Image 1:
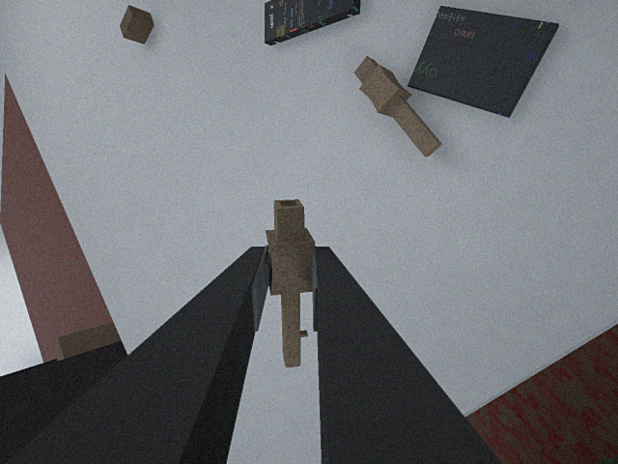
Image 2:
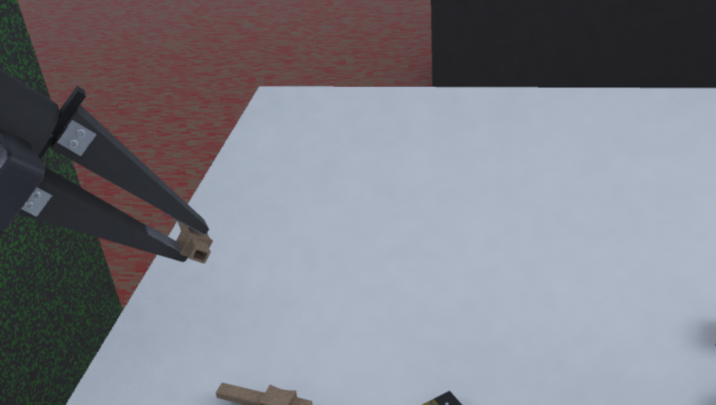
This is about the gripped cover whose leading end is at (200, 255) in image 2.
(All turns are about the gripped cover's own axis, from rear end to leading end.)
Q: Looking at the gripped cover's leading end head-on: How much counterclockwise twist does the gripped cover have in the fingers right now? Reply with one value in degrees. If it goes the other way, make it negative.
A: +11
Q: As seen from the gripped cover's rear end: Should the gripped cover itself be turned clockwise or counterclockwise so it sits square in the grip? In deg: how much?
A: counterclockwise, 11°
